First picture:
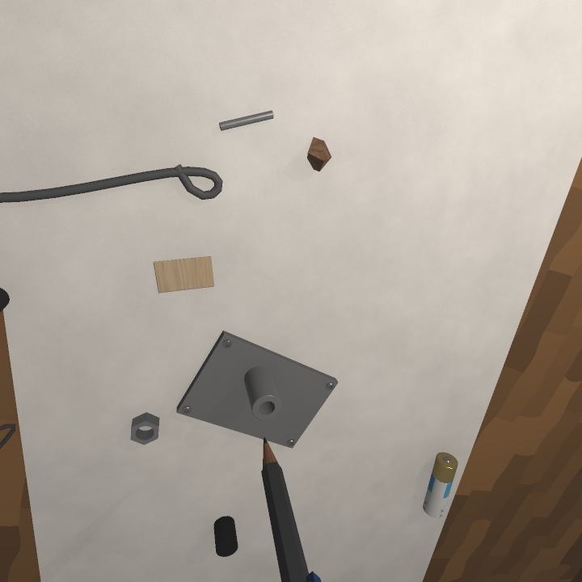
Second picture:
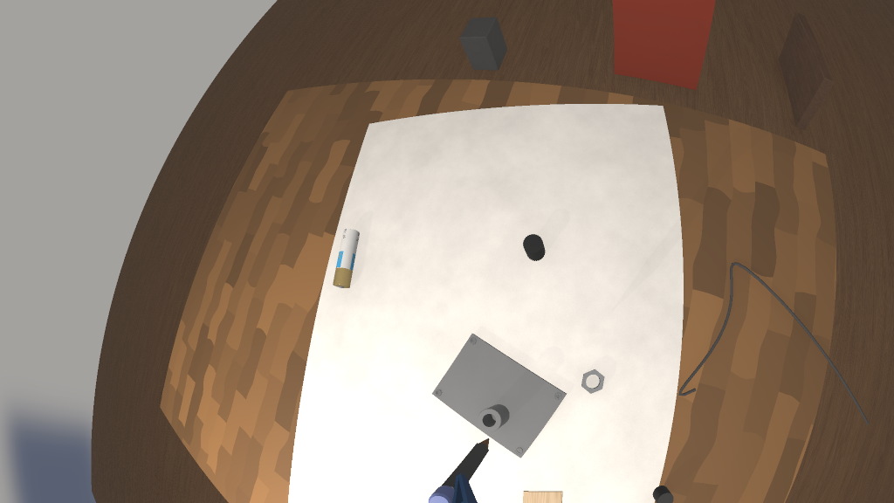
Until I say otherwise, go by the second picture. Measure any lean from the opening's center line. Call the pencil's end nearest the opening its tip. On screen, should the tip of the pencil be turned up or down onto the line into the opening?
down
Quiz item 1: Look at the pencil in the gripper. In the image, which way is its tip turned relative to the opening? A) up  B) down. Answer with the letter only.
A
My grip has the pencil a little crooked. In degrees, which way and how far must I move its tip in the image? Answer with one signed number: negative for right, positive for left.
-2.8°
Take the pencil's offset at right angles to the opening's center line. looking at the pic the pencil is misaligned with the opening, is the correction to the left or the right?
to the left
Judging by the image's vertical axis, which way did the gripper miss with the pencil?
Down
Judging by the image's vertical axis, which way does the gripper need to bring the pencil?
Up
